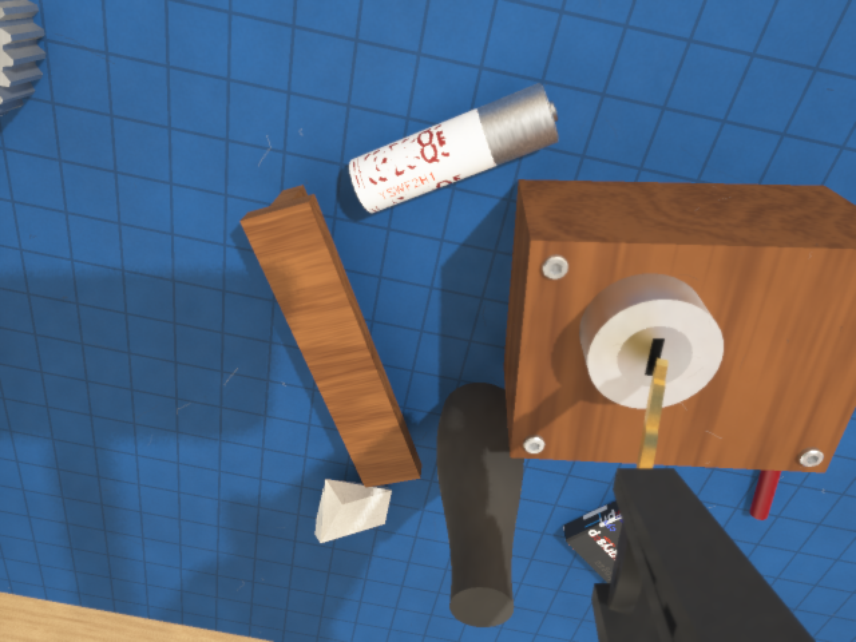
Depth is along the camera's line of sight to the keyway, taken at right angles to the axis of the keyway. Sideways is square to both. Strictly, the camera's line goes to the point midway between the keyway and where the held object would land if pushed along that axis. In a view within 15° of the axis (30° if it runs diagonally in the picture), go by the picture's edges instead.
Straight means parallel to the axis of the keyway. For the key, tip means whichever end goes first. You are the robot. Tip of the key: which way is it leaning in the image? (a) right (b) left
a

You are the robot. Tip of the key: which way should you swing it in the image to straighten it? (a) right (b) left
b

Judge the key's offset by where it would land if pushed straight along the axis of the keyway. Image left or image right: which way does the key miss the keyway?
Image right
